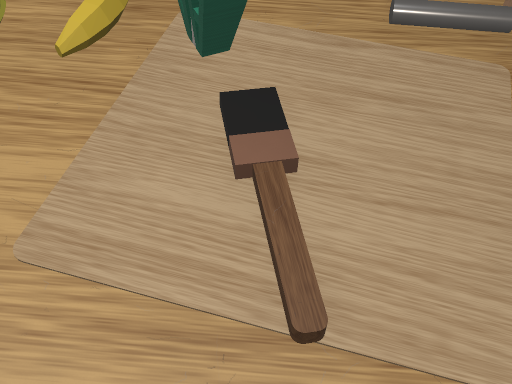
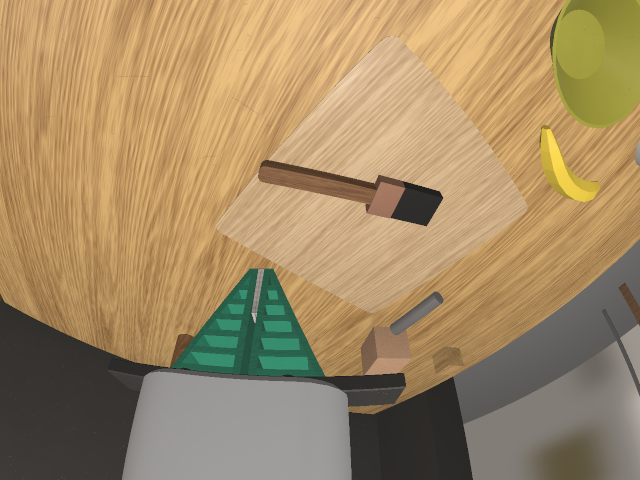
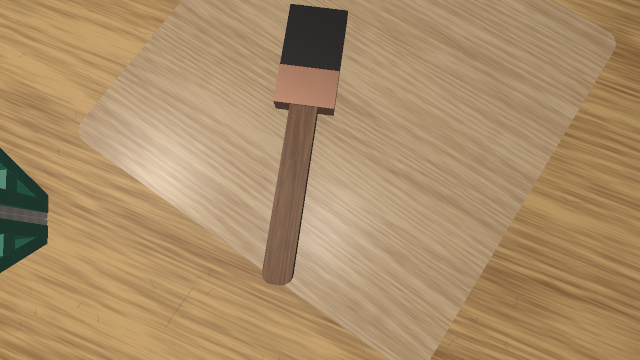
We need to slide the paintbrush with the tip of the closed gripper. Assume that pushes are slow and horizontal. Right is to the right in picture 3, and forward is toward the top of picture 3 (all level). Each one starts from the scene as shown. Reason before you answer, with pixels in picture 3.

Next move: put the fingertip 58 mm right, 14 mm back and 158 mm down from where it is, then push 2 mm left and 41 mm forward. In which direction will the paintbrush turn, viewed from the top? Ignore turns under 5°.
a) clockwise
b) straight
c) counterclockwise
Center of mass: (303, 115)
Path: (309, 268) to (307, 201)
Looking along the push, its line passes 1 mm right of the center of mass.
That leaves almost no lever to turn it.
Answer: b

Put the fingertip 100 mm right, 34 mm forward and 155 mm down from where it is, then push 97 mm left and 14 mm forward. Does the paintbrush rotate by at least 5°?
Center of mass: (303, 115)
Path: (376, 188) to (222, 167)
Looking along the push, its line passes 42 mm left of the center of mass.
Pushing on the left turns it clockwise.
Answer: Yes

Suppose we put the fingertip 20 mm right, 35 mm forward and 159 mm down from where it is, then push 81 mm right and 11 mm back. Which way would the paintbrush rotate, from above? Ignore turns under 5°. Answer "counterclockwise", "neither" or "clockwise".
Center of mass: (303, 115)
Path: (251, 188) to (378, 206)
Looking along the push, its line passes 52 mm right of the center of mass.
Pushing on the right turns it counterclockwise.
Answer: counterclockwise

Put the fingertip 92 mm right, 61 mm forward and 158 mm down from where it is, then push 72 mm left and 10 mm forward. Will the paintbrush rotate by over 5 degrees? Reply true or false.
Center of mass: (303, 115)
Path: (363, 147) to (251, 132)
Looking along the push, its line passes 16 mm left of the center of mass.
Pushing on the left turns it clockwise.
Answer: true

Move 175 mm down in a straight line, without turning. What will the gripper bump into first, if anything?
Path of the gripper's tip: (30, 221) to (222, 245)
Height above the table: 163 mm to -11 mm
After 164 mm, a finger hits the table at (212, 244).
Answer: The table
